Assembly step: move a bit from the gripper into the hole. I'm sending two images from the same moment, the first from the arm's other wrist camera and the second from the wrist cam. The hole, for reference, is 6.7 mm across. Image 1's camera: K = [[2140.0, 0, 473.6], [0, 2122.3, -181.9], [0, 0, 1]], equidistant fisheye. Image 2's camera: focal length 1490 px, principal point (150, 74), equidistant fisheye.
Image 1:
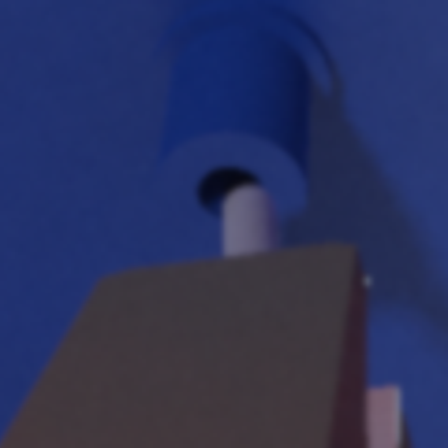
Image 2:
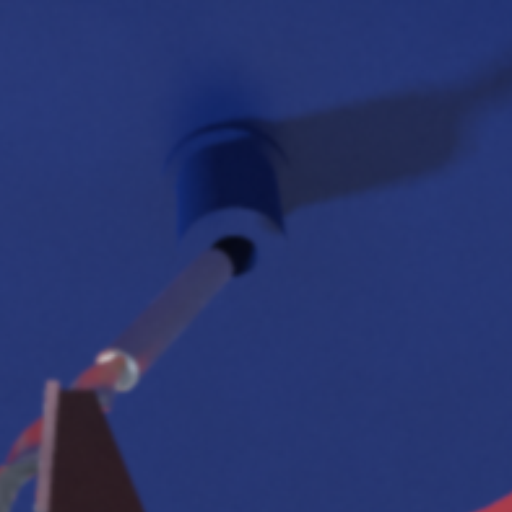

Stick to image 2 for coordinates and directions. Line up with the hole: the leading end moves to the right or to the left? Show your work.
Leading end at (215, 265), hole at (233, 255)
Gap along the axis ≈ 7.1 mm
Pushed straight in, it lands at (213, 237)
Its miss has a component of 18.6 px to the left
Scale that way ≈ 7.5 px/mm
Offset = 18.6 / 7.5 = 2.5 mm
=> right
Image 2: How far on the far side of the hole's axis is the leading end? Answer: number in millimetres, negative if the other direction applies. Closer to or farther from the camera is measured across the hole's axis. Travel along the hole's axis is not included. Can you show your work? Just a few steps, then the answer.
Image 2: leading end at (215, 265), hole at (233, 255)
Image 1: leading end at (250, 211), hole at (230, 193)
Let g be the gap along the axis, d the offset away from image 2's camera, and s the offset to the right in image 2
s ≈ -2.5 mm
In image 2 it looks 1.0 mm out along the axis: 0.53 g + 0.85 d + 0.01 s = 1.0
In image 1 it looks 1.9 mm across the axis (right is positive): -0.92 d + 0.4 s = 1.9
Solving: g = 7.0 mm, d = -3.2 mm
=> -3.2
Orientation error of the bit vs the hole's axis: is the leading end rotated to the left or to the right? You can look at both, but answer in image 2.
right
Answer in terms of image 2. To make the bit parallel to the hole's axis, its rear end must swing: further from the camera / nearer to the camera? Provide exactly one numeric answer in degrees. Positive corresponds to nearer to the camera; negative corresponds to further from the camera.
-11
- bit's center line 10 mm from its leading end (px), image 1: (251, 237)
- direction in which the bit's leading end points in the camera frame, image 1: [-0.11, -0.06, 0.99]
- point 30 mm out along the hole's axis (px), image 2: (245, 390)
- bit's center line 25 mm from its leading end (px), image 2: (140, 344)
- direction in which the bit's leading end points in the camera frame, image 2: [0.38, -0.25, 0.89]
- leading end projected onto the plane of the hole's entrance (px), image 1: (253, 166)
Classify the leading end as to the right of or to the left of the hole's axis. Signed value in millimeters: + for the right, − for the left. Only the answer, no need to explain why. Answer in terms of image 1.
+2.0
